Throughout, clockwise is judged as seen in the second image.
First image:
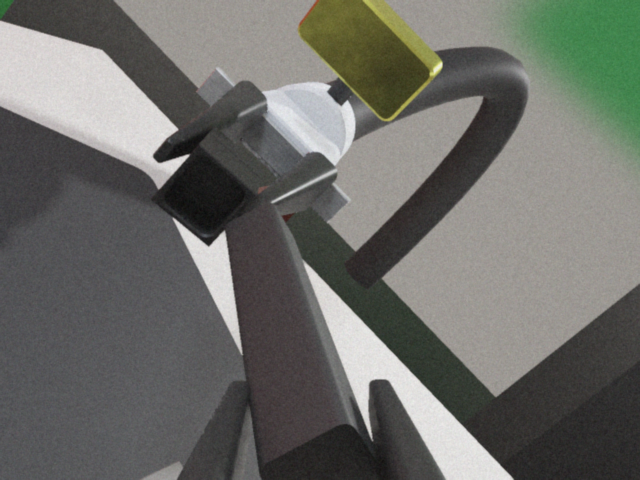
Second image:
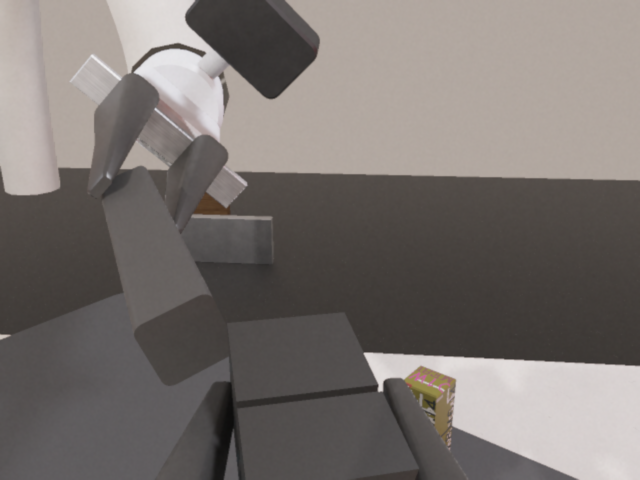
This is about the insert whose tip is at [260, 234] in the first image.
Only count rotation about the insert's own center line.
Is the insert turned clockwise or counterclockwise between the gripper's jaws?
Clockwise
